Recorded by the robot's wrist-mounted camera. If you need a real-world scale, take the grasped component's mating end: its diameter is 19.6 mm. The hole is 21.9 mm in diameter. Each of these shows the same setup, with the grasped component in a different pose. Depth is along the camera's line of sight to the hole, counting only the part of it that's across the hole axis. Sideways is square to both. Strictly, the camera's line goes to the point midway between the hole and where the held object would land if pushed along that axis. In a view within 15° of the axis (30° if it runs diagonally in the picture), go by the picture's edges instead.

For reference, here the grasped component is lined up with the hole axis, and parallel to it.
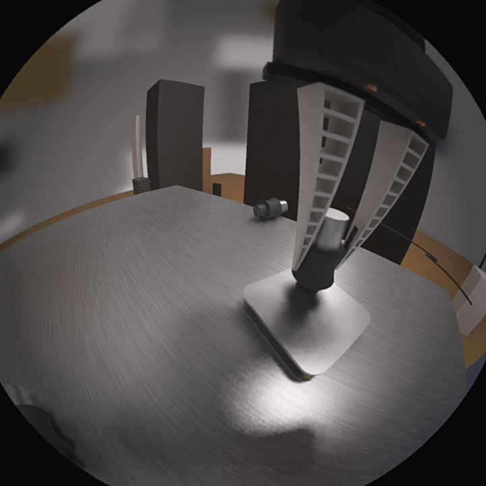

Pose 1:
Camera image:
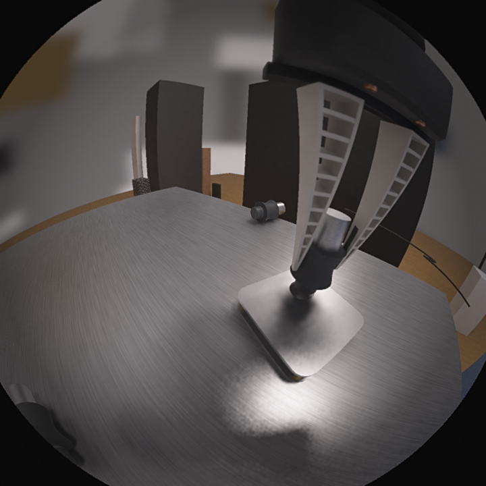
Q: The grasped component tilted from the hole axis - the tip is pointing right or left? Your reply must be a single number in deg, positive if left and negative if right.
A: 4
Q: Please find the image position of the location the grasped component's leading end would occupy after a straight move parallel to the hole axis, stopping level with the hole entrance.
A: [303, 291]

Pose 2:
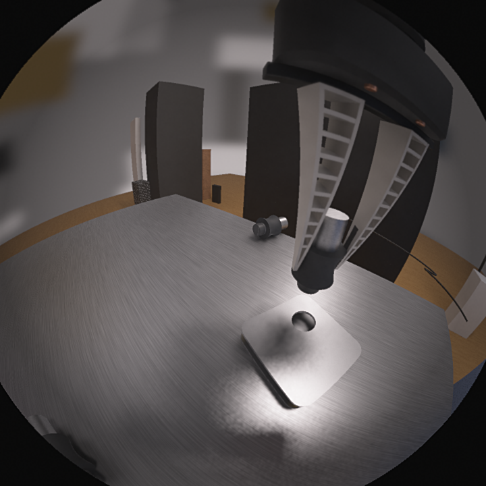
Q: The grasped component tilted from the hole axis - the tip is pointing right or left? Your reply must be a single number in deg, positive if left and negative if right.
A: 0
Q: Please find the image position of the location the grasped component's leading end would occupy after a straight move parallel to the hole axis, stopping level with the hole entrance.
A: [299, 307]

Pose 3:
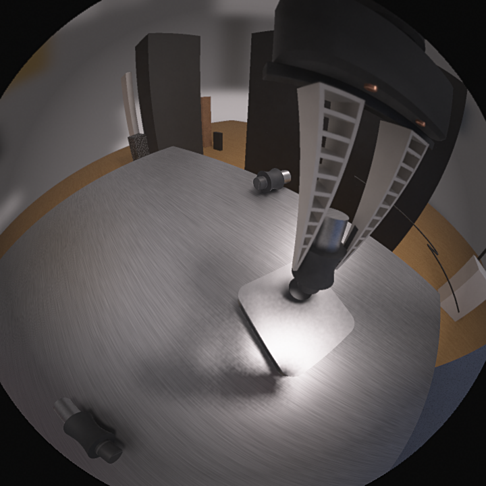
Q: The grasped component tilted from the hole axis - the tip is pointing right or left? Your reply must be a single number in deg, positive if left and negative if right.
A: -12
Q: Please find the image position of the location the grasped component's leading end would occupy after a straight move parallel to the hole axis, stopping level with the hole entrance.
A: [305, 290]

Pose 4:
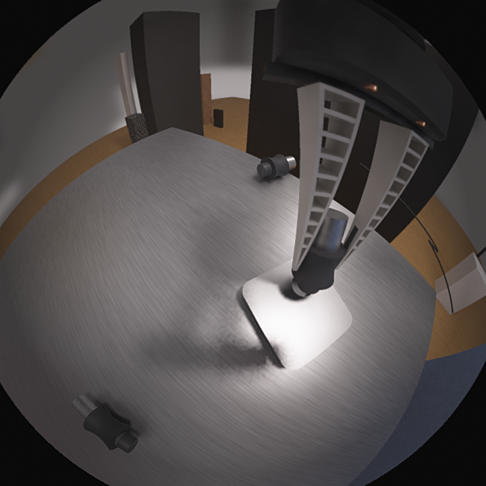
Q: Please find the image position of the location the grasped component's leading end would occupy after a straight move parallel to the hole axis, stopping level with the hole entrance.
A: [304, 289]
